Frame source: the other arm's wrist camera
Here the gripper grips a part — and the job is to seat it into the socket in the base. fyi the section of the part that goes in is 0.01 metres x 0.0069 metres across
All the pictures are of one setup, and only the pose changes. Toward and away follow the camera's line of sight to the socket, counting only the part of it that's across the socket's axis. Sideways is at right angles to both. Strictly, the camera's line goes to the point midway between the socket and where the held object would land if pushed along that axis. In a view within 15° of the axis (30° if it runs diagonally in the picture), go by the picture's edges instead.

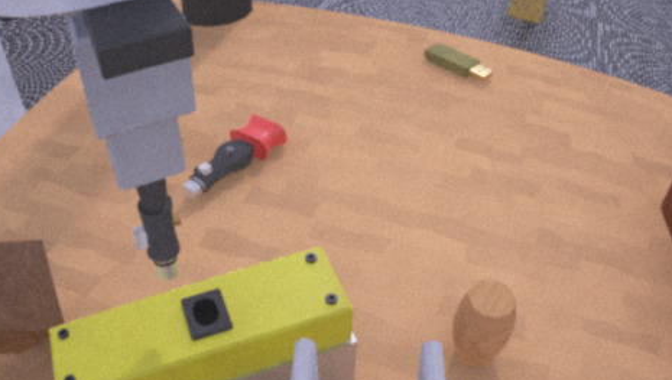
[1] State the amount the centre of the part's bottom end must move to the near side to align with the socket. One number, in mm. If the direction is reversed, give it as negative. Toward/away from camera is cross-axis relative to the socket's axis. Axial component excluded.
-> 6
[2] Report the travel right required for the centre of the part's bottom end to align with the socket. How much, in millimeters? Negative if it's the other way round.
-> 8
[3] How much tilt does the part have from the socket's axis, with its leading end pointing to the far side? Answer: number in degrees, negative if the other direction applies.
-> -11.9
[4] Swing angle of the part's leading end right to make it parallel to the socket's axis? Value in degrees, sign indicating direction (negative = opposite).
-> 4.4
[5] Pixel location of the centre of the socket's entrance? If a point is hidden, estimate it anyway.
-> (205, 311)
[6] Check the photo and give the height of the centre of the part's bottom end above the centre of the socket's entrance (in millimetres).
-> 17 mm

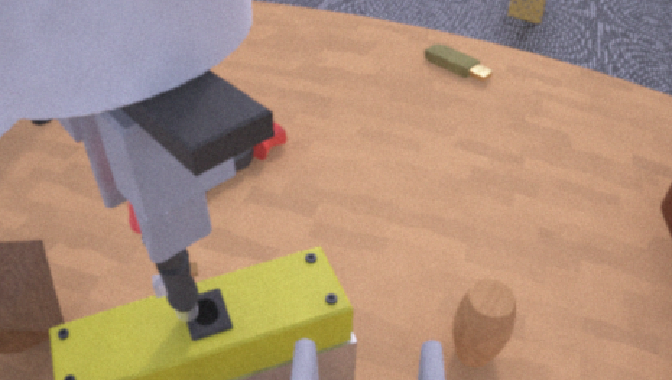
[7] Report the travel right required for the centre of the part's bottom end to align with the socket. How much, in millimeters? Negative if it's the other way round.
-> 5
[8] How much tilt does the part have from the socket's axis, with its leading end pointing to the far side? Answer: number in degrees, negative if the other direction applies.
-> -1.5
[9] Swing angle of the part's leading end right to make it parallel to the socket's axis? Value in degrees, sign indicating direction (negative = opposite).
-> 0.0
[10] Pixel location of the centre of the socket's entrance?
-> (205, 311)
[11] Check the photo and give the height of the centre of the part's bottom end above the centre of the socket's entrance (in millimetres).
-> 3 mm

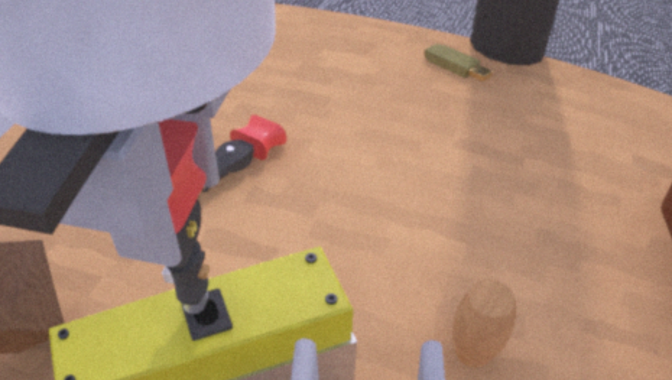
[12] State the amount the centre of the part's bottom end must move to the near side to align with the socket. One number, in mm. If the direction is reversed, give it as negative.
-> 4
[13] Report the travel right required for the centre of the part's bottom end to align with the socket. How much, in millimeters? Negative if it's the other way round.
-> 2
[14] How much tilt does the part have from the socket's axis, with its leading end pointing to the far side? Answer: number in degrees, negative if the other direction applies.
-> 3.5
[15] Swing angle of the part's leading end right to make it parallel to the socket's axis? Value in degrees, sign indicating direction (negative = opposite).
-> 0.3
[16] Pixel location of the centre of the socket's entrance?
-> (205, 311)
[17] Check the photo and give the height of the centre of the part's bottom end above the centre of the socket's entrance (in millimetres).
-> 2 mm

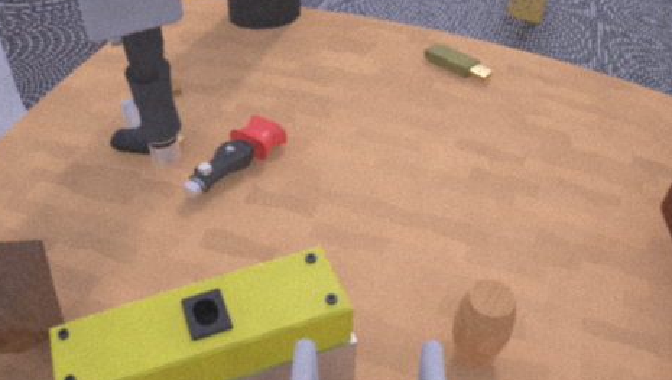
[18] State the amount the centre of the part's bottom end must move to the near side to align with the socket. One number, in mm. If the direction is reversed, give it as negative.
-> 0
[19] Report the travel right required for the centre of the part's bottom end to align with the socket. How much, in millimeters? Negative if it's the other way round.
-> 0
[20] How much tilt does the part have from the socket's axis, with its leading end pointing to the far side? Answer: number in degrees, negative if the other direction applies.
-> 0.0
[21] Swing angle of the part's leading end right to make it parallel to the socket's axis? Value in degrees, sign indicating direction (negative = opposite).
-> 0.0
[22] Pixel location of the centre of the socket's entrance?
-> (205, 311)
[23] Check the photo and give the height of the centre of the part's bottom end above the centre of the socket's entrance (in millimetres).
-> 64 mm

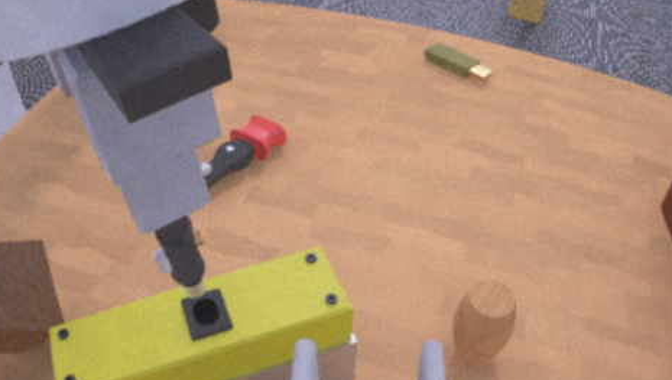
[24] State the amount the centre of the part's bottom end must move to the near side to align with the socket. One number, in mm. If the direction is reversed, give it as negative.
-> -4
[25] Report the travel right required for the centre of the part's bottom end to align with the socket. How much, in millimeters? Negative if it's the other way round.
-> 1
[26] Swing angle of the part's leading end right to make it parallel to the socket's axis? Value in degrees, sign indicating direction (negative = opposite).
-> -3.5
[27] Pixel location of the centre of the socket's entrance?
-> (205, 311)
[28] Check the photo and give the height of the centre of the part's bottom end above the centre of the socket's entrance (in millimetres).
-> 19 mm

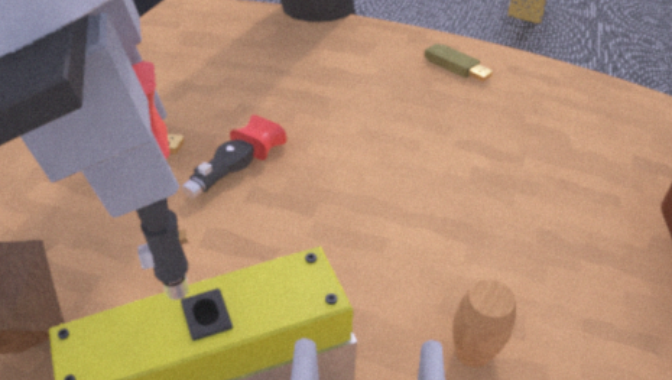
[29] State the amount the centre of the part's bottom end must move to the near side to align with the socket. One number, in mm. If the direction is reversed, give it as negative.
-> -4
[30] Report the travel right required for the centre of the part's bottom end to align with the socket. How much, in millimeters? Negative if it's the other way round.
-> 6
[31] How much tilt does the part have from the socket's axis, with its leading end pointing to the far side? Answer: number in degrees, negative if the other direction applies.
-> -10.2
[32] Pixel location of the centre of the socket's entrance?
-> (205, 311)
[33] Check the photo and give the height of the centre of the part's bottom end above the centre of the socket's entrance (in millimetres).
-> 20 mm

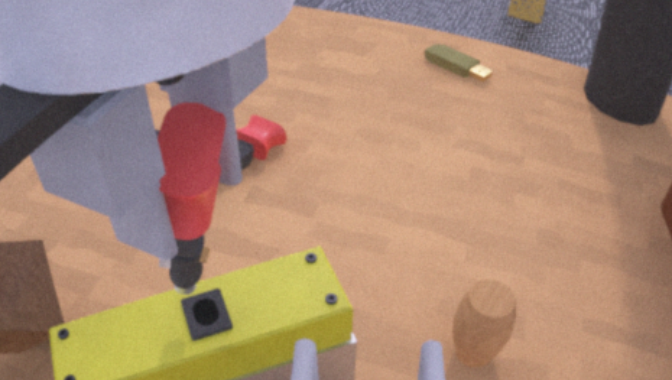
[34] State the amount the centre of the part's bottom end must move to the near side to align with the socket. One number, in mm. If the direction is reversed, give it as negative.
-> 4
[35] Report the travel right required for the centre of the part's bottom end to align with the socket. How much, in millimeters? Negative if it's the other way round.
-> 3
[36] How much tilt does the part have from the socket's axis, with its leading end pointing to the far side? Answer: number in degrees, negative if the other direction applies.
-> 15.0
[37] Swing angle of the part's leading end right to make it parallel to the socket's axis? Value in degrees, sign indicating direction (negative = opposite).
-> 7.5
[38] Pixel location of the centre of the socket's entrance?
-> (205, 311)
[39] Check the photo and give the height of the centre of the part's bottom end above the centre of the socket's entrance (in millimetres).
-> 12 mm

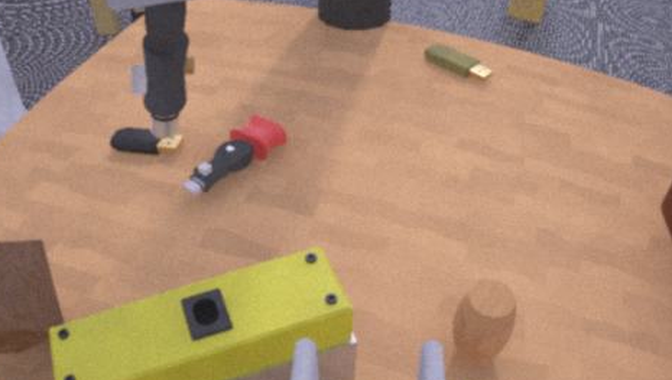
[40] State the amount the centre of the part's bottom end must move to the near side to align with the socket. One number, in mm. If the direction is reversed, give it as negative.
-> 3
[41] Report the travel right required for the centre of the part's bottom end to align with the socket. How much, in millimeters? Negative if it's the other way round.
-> -1
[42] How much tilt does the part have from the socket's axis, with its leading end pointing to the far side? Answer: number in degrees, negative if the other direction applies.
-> 5.5
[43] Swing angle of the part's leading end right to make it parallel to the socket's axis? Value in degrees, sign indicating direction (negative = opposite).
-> 9.0
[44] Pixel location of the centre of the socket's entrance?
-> (205, 311)
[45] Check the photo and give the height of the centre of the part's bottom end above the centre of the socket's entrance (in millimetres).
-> 70 mm
